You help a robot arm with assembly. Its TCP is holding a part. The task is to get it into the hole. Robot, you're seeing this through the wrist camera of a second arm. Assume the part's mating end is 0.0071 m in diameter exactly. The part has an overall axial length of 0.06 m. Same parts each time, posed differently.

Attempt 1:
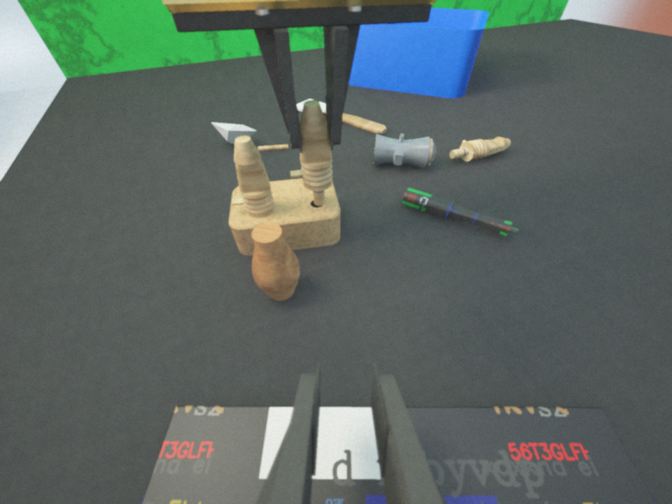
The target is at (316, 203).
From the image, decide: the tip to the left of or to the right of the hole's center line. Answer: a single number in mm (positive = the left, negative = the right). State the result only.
-1.8

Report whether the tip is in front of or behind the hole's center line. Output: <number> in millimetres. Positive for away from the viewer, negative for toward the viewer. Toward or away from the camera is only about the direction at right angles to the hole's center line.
0.7

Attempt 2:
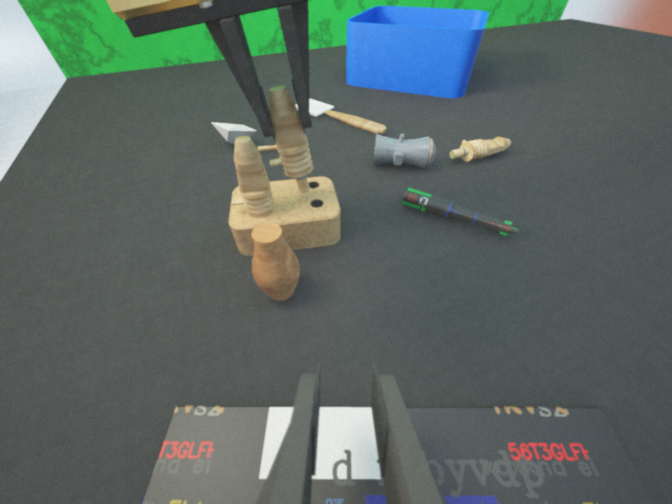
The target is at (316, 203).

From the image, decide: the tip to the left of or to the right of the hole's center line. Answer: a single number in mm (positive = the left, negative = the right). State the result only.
7.2

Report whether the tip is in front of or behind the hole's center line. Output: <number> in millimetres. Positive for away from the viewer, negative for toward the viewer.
8.9

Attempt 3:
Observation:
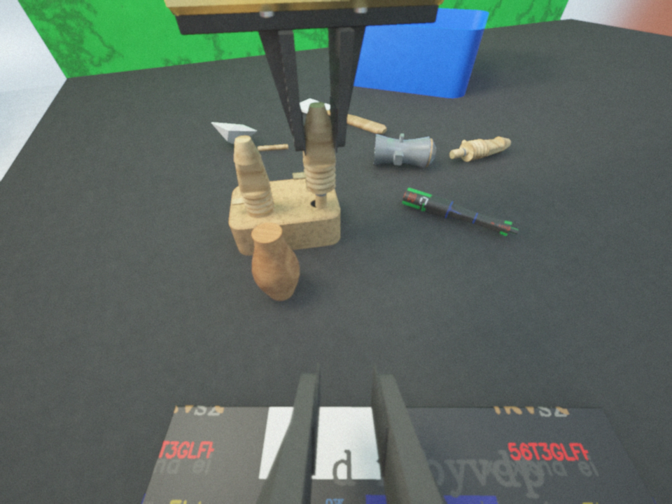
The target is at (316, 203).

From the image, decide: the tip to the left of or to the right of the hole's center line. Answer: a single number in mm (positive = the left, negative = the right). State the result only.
-2.7

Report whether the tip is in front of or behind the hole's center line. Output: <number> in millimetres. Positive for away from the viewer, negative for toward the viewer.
-3.0

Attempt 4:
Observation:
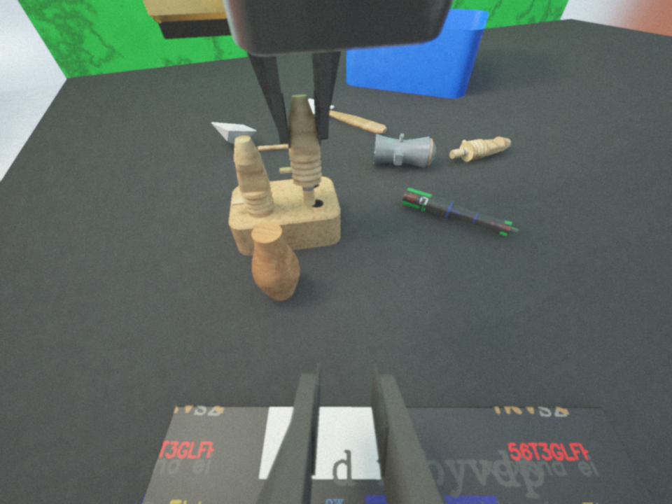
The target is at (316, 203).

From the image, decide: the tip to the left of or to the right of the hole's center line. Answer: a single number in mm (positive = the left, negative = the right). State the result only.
4.6

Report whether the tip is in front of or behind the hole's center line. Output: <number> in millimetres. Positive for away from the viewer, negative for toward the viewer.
-0.5

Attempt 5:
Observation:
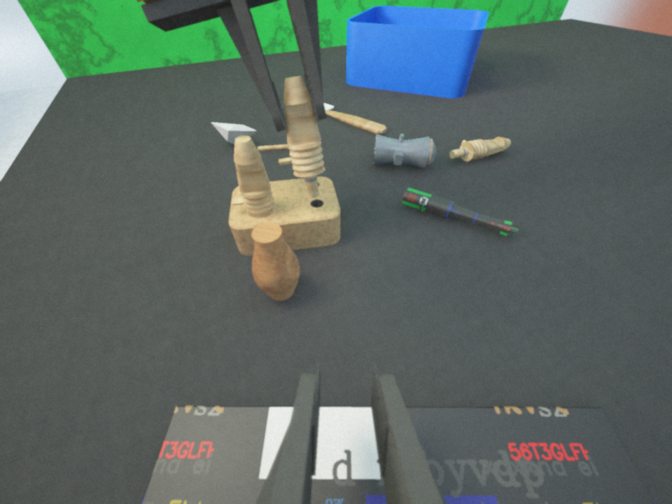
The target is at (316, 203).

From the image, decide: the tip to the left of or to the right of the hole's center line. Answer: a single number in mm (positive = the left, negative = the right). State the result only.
1.7

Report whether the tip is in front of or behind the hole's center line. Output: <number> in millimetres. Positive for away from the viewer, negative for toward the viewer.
-7.0

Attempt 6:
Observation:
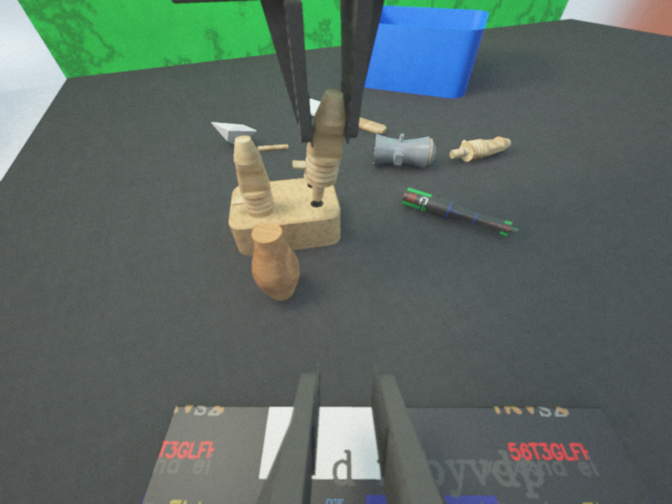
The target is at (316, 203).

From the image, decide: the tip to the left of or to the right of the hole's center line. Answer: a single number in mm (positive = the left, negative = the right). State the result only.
-0.4

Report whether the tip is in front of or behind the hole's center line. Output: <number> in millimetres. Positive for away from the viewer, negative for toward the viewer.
-8.0
